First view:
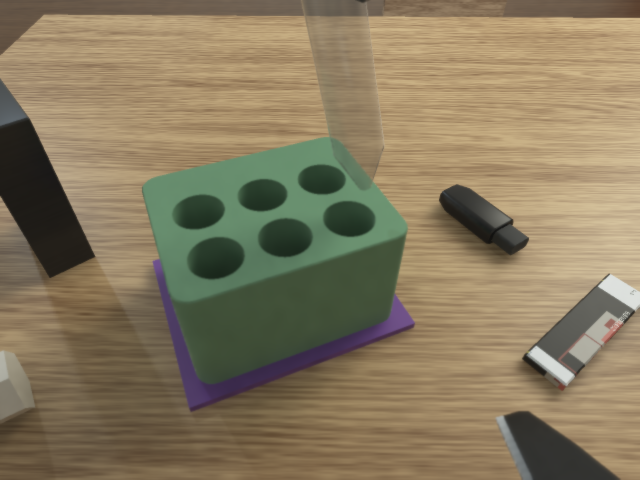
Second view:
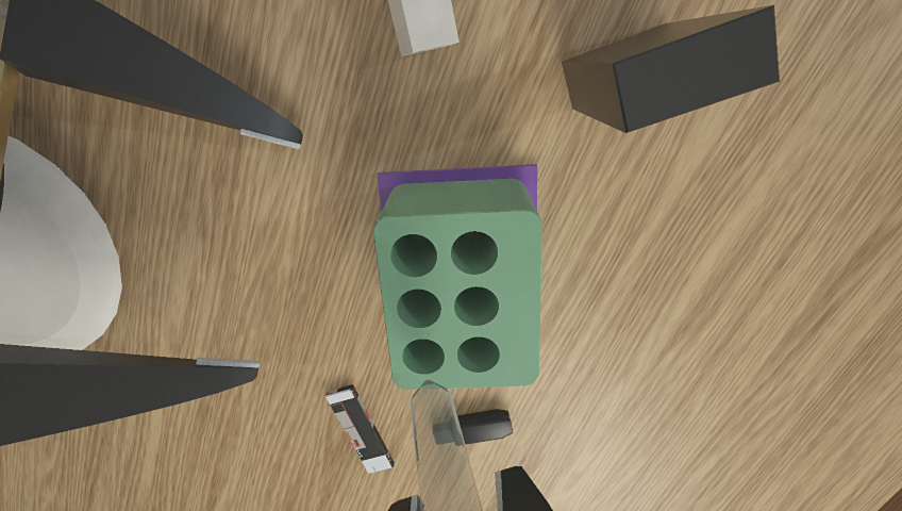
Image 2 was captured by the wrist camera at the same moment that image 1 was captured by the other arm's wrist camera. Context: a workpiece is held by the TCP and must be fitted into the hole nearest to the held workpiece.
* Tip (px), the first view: (364, 186)
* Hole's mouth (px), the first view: (349, 218)
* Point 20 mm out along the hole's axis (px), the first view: (353, 167)
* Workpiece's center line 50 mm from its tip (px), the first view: (336, 19)
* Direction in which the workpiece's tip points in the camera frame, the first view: [0.21, 0.75, 0.62]
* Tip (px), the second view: (427, 384)
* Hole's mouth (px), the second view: (423, 356)
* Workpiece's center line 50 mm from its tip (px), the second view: (444, 473)
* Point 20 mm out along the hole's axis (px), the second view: (419, 390)
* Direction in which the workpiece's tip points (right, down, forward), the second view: [-0.14, -0.23, 0.96]
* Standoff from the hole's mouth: 9.6 mm
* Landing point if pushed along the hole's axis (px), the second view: (429, 368)
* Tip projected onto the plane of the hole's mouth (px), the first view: (362, 209)
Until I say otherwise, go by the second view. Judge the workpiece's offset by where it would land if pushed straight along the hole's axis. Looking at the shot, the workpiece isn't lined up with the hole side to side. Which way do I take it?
Left
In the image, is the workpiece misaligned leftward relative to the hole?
No
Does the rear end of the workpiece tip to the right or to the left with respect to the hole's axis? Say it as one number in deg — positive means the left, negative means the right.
-8
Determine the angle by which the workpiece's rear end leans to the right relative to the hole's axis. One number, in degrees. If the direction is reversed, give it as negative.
8
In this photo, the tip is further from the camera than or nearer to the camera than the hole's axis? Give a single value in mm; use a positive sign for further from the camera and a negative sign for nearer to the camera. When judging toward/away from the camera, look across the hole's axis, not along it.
5.4
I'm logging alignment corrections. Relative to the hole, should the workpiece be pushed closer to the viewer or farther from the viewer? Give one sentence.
It should be pushed closer to the viewer.
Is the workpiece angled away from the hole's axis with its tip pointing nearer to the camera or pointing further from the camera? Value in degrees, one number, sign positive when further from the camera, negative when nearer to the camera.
11
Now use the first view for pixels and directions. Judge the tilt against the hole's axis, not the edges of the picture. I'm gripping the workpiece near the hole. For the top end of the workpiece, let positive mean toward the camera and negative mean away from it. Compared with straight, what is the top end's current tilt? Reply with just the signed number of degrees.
-4
